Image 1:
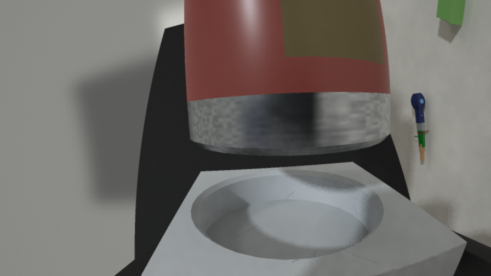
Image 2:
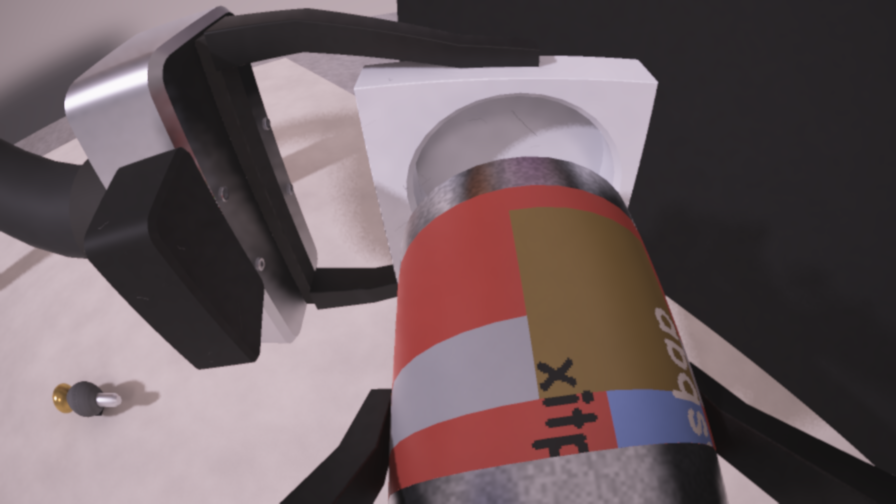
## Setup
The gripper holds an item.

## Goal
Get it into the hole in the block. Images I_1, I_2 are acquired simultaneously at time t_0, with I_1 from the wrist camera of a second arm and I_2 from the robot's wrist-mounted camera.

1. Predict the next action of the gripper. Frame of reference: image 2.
Shift the item 2.3 mm right and 0.5 mm towards the camera. Then push it straight in.
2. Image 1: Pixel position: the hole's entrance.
(287, 198)
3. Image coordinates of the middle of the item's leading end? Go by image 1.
(290, 134)
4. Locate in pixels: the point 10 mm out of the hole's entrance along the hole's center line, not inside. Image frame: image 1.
(287, 173)
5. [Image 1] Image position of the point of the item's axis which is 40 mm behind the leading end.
(283, 19)
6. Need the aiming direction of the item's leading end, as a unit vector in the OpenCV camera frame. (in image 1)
[0.06, 0.98, 0.16]
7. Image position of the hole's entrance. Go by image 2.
(516, 191)
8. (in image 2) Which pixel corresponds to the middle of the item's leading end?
(517, 248)
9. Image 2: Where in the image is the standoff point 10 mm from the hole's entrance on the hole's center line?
(519, 212)
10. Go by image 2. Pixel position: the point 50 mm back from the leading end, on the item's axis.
(544, 414)
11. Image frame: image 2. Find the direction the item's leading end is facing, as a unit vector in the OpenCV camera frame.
[-0.03, -0.74, 0.67]
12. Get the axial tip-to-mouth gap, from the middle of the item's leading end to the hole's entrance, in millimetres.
24.5 mm
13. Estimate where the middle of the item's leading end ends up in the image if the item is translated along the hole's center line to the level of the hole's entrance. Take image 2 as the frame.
(509, 194)
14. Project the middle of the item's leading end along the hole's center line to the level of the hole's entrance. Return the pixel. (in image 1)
(290, 201)
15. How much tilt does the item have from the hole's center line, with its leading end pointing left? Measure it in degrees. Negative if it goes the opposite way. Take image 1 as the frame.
0
